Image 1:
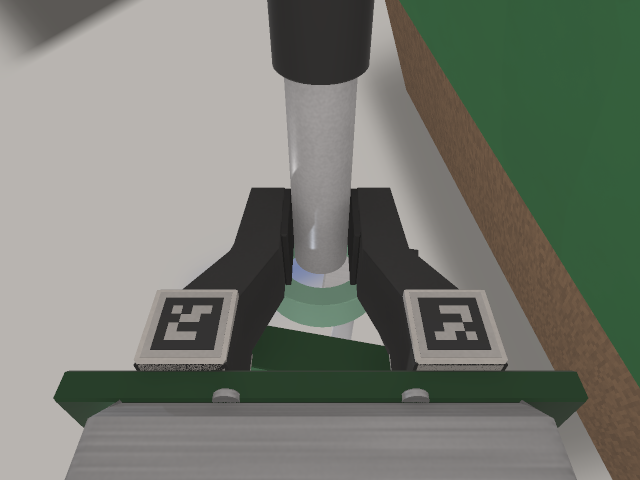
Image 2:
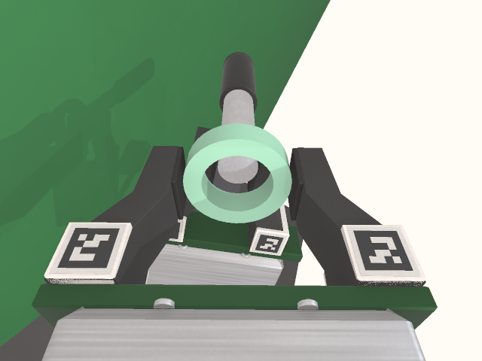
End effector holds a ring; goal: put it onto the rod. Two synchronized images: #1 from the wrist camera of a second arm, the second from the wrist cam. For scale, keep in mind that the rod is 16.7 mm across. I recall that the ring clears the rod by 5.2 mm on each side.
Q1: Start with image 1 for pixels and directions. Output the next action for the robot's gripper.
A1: It's lined up and straight, so guide it straight on.
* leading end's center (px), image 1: (322, 255)
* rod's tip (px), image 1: (320, 254)
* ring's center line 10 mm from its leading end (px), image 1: (322, 275)
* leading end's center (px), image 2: (237, 167)
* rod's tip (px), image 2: (237, 168)
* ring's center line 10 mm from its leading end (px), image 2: (237, 183)
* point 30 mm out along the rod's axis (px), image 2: (237, 220)
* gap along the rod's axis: 2.6 mm
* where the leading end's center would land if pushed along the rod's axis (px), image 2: (237, 164)
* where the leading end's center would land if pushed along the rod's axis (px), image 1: (322, 250)
